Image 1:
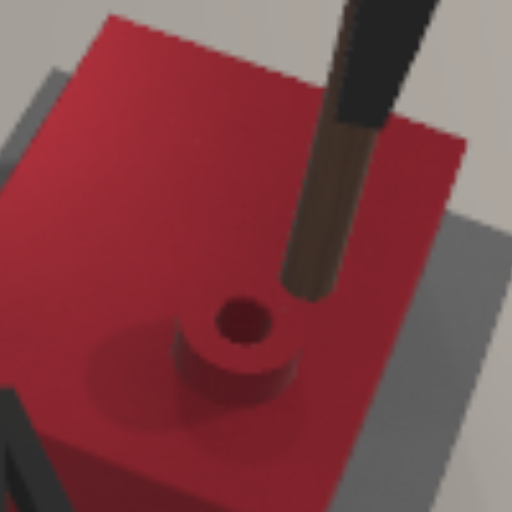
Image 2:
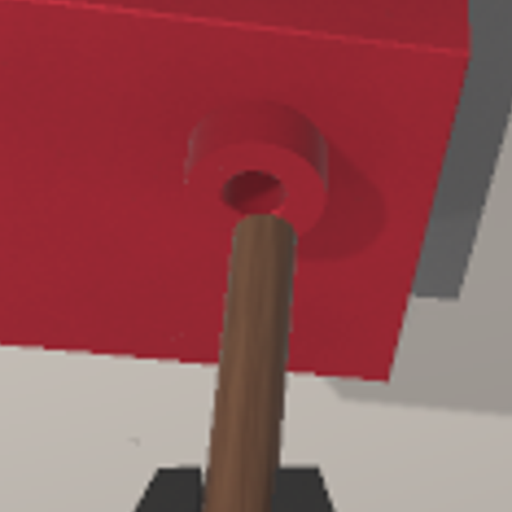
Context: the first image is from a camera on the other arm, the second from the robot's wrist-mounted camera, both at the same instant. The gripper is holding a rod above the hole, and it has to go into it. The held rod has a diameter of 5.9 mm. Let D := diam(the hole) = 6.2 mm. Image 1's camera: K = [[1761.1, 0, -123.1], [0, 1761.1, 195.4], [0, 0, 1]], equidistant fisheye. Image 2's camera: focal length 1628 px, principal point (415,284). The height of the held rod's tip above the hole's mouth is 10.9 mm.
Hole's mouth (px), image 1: (243,320)
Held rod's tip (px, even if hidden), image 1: (306,282)
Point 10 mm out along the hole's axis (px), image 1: (257,263)
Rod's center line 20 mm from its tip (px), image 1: (342,148)
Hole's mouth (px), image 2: (254,196)
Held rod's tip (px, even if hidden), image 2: (265,232)
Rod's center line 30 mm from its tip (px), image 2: (241,492)
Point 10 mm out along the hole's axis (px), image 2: (250,266)
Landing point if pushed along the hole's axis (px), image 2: (269,154)
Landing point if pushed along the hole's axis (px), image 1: (289,344)

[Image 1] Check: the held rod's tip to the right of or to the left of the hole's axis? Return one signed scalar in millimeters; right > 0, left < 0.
5.6

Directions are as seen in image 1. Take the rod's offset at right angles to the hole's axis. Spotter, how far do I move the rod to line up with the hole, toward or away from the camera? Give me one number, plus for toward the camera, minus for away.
-1.6 mm

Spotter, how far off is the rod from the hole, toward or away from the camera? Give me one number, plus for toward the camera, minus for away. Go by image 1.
+1.6 mm
